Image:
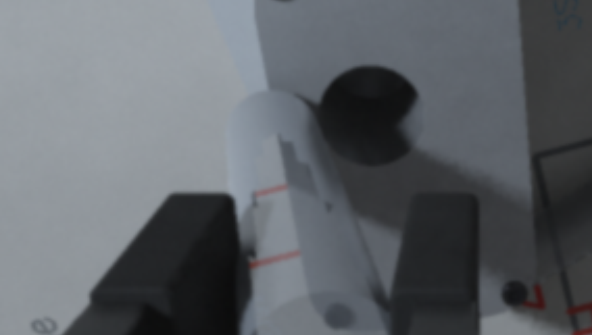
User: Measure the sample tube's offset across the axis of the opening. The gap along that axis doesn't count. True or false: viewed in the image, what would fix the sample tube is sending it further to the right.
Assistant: True
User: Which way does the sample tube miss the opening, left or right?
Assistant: left
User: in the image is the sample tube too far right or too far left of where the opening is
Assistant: too far left
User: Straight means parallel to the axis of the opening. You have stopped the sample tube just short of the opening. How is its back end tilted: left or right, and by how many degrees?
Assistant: Right, 7°
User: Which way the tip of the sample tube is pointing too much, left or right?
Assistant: It points too much to the left.
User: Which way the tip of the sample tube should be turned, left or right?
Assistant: It should be turned to the right.
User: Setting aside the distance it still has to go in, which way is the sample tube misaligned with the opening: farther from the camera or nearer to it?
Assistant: Farther
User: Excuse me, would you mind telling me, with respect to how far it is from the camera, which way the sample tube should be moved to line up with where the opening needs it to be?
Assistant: Nearer the camera
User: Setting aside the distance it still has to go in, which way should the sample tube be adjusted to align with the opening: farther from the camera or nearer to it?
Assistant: Nearer
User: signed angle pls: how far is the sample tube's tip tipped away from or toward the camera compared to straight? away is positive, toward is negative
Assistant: +6°
